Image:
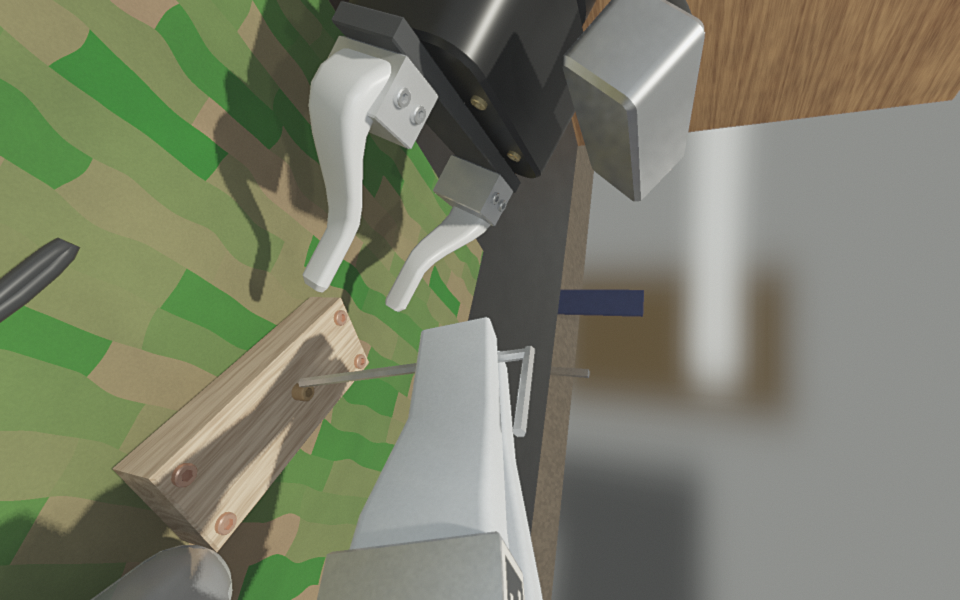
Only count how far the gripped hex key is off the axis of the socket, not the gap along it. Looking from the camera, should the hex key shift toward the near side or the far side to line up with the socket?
Far side

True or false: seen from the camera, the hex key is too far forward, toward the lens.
True

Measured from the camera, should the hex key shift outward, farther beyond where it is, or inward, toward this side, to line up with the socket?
Outward

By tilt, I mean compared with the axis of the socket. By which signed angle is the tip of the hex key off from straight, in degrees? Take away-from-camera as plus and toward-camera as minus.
-2°

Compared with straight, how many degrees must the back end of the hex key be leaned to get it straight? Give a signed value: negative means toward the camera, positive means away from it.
-2°

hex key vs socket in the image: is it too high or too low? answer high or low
high

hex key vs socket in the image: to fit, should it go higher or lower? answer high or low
low

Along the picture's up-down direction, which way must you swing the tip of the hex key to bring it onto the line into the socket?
Upward

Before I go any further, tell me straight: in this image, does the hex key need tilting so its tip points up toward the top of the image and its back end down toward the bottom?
Yes

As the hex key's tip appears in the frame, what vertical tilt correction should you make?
Tip tilted up
